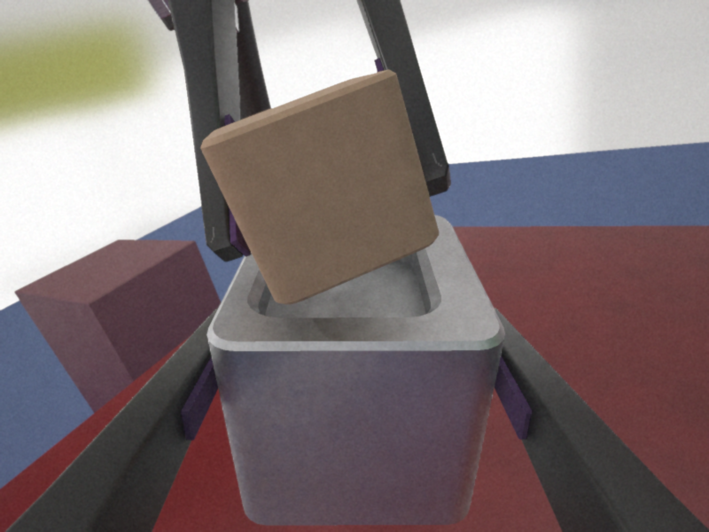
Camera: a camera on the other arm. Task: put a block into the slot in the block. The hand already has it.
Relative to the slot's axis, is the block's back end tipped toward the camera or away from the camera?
away
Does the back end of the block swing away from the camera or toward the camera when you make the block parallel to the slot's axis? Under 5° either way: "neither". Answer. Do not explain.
neither
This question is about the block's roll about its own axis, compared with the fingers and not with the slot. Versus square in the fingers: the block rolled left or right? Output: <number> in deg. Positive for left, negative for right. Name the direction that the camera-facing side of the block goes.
-14.6
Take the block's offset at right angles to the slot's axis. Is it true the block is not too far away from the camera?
Yes
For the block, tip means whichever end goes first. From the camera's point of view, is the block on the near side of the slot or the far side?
The near side.
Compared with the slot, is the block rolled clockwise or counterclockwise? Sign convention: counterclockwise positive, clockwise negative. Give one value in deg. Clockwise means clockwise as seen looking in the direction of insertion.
14.9
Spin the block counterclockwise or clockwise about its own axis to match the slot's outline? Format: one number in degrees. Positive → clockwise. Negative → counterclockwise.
14.9
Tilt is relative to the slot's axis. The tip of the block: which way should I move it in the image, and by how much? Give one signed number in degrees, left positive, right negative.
18.4°
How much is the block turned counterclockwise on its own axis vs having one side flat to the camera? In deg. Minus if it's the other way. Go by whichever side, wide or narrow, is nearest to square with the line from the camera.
5.2
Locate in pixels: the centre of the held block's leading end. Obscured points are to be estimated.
(344, 247)
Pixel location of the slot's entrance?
(345, 267)
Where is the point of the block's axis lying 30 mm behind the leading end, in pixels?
(291, 108)
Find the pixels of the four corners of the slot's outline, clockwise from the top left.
(280, 235), (413, 235), (436, 311), (251, 312)
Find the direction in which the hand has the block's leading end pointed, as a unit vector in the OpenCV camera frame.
[0.32, 0.85, 0.41]
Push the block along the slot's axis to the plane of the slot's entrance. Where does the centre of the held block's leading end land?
(345, 278)
